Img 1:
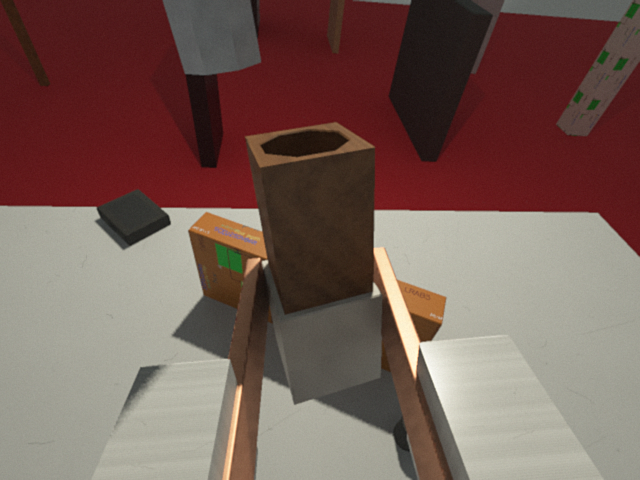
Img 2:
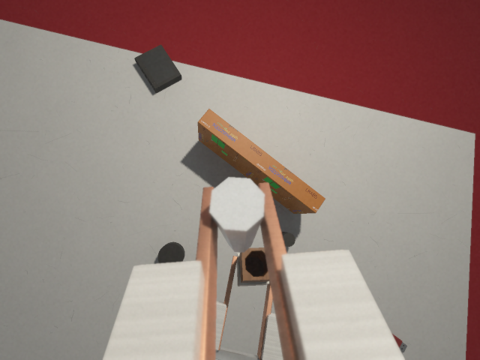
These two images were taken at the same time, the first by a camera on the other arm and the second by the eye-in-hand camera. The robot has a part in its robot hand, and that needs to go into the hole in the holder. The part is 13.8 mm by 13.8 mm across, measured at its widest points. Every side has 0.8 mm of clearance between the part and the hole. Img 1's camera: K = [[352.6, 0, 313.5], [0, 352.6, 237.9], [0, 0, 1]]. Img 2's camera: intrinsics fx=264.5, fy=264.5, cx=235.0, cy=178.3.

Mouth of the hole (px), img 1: (303, 141)
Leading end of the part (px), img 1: (223, 64)
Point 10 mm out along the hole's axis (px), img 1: (298, 82)
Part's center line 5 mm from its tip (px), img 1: (216, 34)
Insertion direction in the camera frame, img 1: [0.08, 0.85, 0.52]
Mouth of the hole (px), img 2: (257, 263)
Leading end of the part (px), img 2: (240, 240)
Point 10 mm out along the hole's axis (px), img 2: (259, 261)
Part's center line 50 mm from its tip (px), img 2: (239, 228)
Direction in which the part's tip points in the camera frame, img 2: [0.02, 0.32, 0.95]
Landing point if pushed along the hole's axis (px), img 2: (239, 244)
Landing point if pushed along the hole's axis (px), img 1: (237, 134)
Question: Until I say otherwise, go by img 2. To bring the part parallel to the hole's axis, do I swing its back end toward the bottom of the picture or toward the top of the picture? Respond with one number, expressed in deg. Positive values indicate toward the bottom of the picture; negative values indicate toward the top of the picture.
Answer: -5
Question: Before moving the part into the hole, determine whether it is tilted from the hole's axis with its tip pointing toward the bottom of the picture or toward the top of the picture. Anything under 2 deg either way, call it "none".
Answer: Up
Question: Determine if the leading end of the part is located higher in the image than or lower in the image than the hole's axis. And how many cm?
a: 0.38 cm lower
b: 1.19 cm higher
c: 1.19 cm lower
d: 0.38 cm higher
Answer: b
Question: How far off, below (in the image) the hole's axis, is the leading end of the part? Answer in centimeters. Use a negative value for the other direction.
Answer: -1.19
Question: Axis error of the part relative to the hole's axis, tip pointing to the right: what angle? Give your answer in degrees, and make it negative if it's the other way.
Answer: 3
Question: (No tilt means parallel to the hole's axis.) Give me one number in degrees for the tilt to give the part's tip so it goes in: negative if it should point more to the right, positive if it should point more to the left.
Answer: +3°
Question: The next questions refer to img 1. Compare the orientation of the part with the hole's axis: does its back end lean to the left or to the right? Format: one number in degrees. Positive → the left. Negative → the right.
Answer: 2
